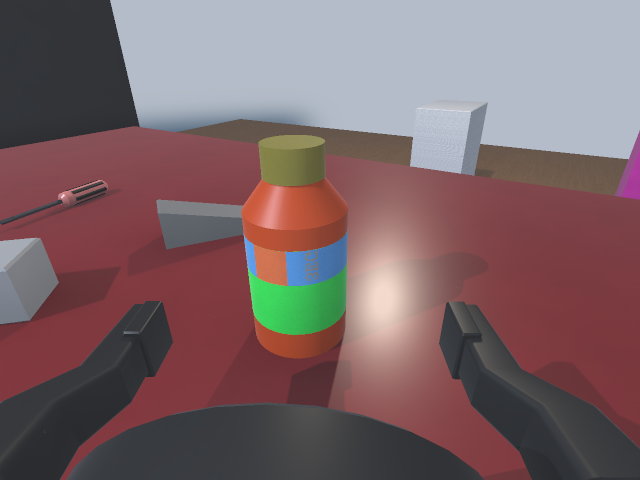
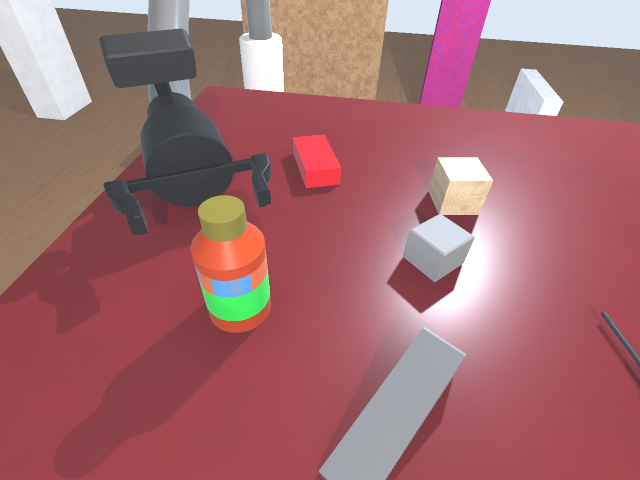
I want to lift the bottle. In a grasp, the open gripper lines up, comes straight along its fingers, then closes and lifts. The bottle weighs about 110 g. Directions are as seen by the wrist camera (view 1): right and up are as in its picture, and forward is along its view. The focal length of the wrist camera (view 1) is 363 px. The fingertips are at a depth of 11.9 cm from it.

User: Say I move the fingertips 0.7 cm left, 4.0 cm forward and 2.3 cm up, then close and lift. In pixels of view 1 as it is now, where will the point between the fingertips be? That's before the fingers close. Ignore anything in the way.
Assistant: (293, 249)

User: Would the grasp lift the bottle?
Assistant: No.

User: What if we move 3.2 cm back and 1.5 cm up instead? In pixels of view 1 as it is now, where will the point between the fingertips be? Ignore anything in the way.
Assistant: (298, 289)

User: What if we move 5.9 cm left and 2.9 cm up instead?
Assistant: (125, 235)

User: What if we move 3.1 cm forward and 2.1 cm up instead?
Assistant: (307, 254)

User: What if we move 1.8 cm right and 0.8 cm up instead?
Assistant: (359, 298)

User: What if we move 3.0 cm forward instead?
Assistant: (307, 306)

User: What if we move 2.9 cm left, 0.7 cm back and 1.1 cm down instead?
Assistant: (210, 362)
